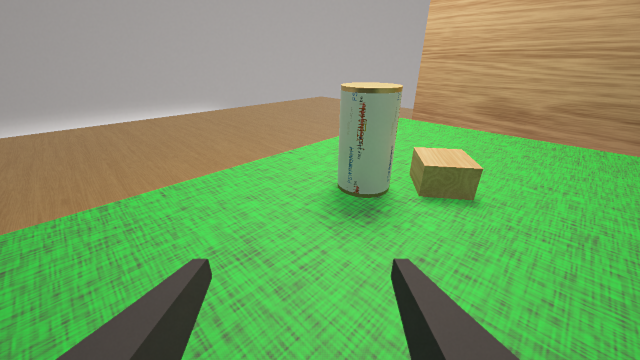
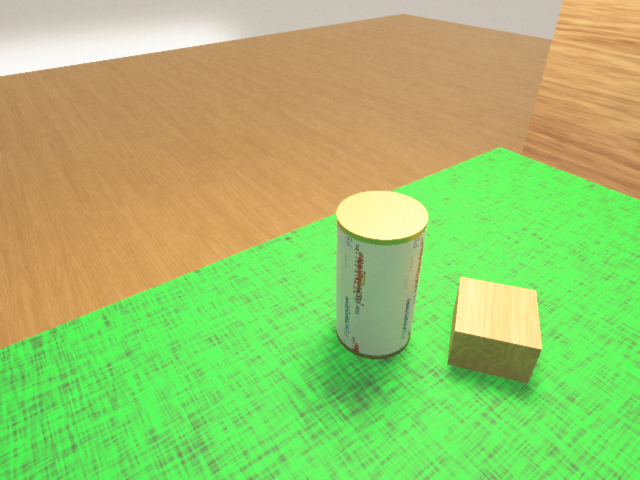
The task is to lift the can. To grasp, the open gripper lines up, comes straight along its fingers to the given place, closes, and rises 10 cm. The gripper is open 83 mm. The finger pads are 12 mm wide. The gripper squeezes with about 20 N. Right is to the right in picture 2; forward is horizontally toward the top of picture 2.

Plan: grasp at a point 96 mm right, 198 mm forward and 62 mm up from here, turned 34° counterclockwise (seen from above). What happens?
It's held firmly, and lifts cleanly.
